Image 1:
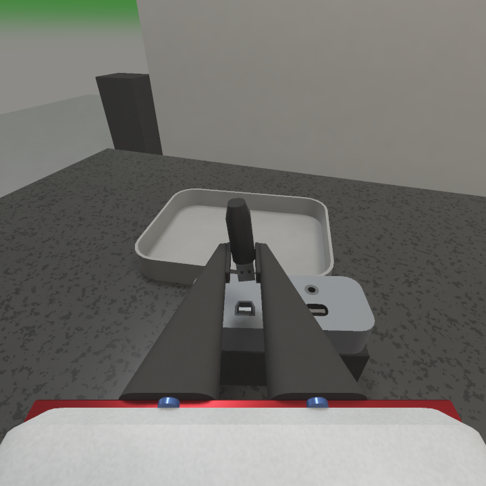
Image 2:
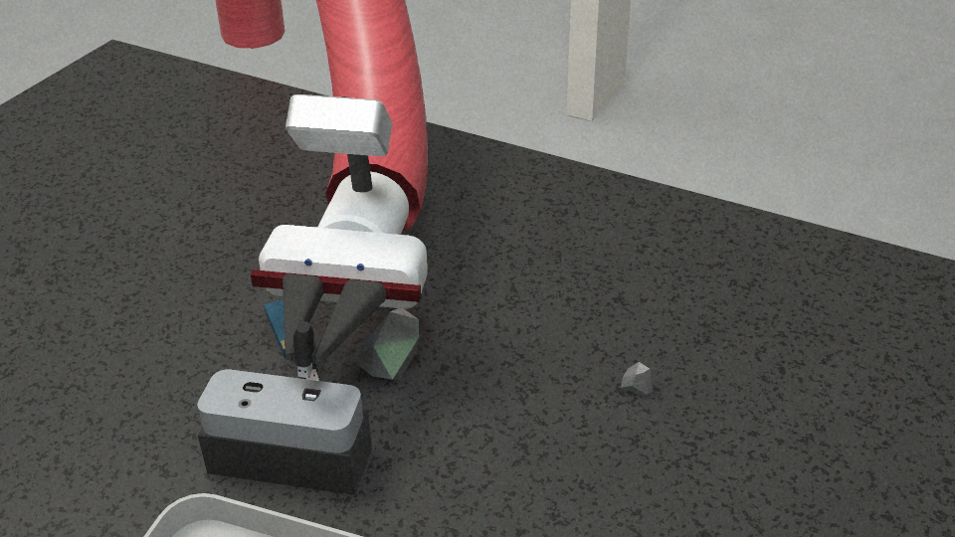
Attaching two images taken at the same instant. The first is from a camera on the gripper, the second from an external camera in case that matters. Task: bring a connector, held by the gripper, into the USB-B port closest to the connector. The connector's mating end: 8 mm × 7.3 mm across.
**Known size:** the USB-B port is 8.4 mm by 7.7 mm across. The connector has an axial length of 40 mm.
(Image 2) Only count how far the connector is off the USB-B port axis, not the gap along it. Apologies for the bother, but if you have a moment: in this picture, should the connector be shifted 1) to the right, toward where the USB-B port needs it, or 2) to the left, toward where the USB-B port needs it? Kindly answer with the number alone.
1
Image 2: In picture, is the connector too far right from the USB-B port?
No
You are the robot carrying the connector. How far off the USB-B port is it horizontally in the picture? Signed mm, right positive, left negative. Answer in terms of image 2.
-1.7 mm
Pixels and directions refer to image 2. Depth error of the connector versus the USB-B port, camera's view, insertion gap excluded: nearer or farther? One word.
nearer
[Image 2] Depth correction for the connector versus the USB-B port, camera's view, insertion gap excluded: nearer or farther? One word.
farther
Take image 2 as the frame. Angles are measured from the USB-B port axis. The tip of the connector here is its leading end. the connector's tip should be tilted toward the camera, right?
yes
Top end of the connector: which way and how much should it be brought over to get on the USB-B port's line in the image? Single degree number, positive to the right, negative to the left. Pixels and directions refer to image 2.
-5°
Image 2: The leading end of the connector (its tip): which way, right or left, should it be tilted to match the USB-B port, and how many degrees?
Right, 5°
